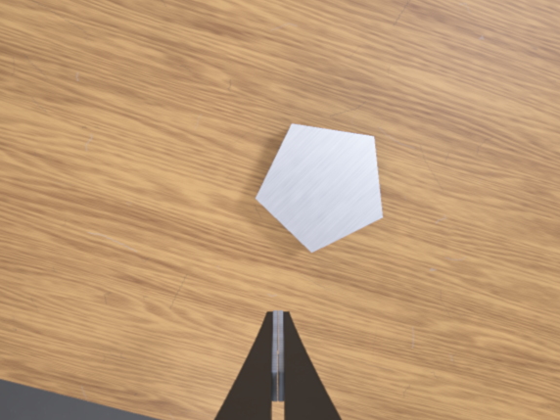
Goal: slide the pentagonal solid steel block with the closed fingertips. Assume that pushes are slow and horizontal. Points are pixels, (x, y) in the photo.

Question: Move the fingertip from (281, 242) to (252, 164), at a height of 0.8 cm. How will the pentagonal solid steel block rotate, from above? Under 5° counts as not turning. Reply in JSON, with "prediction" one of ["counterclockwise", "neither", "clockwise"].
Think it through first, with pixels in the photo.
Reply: In the photo, it goes mostly up.
The center of mass is at (321, 185).
The push's line passes left of the center of mass.
Pushing up, left of the center of mass, turns it clockwise.
Answer: {"prediction": "clockwise"}
